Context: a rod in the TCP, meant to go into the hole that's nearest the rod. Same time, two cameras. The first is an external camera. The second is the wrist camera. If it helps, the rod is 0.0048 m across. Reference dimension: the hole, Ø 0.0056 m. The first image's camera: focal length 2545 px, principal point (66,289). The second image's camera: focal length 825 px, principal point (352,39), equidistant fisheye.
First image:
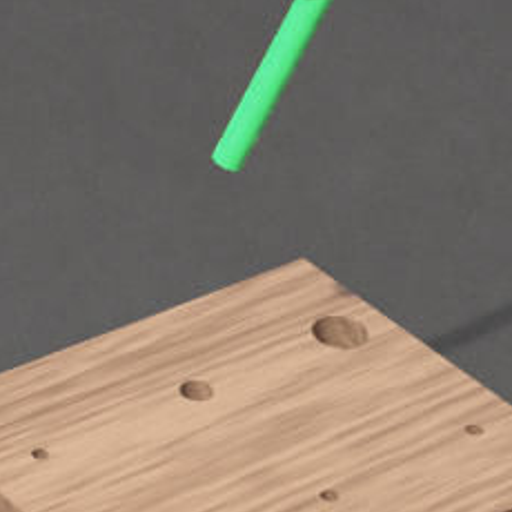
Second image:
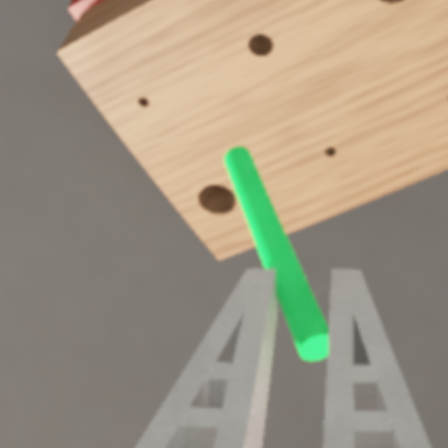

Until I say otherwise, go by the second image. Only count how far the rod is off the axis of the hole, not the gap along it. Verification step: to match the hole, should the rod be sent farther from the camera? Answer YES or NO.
YES

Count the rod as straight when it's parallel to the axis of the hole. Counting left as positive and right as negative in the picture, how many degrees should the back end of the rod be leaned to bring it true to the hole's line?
19.1°

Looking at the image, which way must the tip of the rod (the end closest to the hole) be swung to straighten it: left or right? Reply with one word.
right

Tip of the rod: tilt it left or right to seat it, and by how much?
Right by 19.1°

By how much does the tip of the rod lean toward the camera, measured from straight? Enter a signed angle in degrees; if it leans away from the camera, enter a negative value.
-4.9°

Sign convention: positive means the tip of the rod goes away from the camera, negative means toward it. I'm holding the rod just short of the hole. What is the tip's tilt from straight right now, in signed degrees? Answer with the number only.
4.9
